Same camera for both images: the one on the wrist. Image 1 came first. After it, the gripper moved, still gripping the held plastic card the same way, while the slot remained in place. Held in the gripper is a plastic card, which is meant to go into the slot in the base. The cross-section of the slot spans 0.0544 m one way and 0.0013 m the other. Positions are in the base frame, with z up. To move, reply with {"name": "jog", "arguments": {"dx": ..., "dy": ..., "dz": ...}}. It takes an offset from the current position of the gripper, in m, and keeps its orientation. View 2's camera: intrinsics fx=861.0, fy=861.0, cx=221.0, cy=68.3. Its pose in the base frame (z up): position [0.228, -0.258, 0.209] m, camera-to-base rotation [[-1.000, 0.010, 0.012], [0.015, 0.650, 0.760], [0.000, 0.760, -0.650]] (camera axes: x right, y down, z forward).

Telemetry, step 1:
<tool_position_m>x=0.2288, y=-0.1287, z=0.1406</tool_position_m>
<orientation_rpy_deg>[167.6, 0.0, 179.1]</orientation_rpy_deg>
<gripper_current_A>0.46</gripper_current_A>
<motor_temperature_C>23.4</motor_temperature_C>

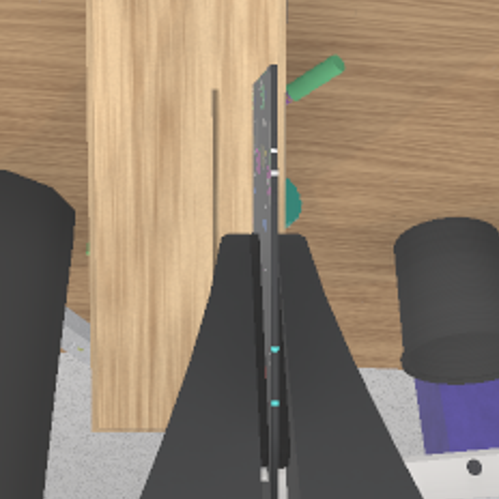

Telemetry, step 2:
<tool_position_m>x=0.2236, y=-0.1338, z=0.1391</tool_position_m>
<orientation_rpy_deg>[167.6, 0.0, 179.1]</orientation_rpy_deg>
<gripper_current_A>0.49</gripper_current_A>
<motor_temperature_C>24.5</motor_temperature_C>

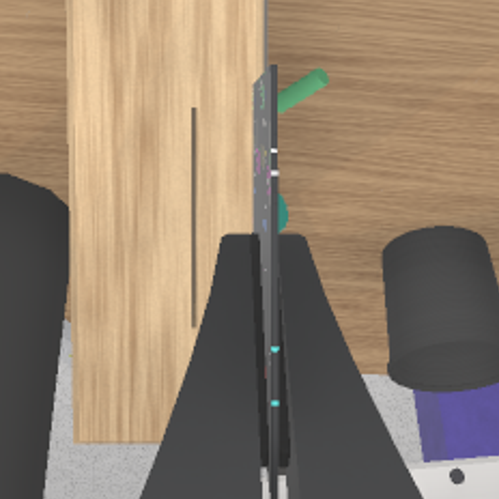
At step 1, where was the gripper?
x=0.2288, y=-0.1287, z=0.1406
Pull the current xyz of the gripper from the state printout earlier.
x=0.2236, y=-0.1338, z=0.1391
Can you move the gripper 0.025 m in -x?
{"name": "jog", "arguments": {"dx": -0.0250, "dy": 0.0000, "dz": 0.0000}}
